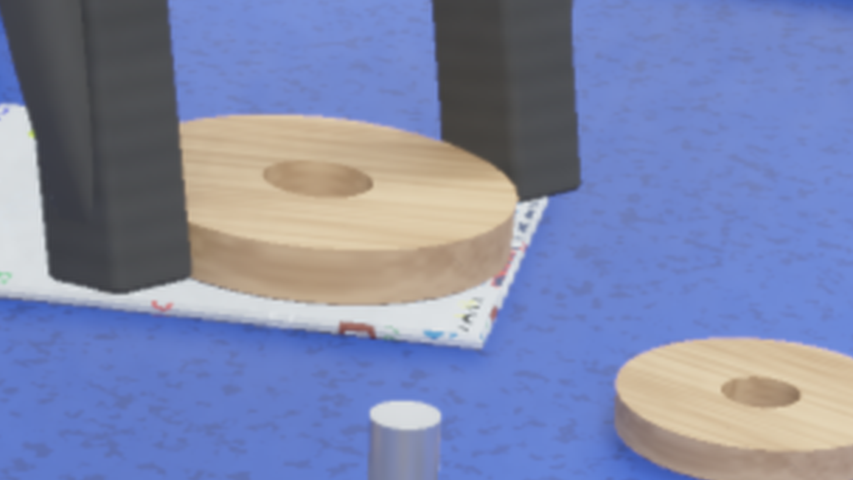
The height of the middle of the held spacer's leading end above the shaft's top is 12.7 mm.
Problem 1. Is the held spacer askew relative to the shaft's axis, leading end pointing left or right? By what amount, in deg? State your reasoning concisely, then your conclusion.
Leading end at (313,234)
10 mm back along its center line: (323,123)
If it were straight, that would be at (316,123)
The difference has a component of 6.2 px right
At about 11.75 px/mm, that's 6.2 / 11.75 = 0.5 mm
Its top leans asin(0.5 / 10) = 3° that way, so its leading end points left
=> 3° left

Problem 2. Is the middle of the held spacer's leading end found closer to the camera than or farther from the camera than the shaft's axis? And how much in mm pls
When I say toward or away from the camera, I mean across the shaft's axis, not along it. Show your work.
Leading end at (313,234), shaft at (405,415)
Gap along the axis ≈ 12.7 mm
Pushed straight on, it lands at (308,369)
Its miss has a component of 41.3 px farther from the camera
Scale that way ≈ 4.46 px/mm
Offset = 41.3 / 4.46 = 9.3 mm
=> 9.3 mm farther

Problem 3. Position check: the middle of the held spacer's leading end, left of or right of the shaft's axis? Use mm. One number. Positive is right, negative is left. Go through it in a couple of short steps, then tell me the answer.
Leading end at (313,234), shaft at (405,415)
Gap along the axis ≈ 12.7 mm
Pushed straight on, it lands at (308,369)
Its miss has a component of 99.1 px left
Scale that way ≈ 11.57 px/mm
Offset = 99.1 / 11.57 = 8.6 mm
=> -8.6

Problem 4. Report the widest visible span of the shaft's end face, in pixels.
71

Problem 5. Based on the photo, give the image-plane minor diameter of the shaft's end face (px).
28

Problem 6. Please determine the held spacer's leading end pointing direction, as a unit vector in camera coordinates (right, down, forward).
[-0.10, 0.92, 0.38]
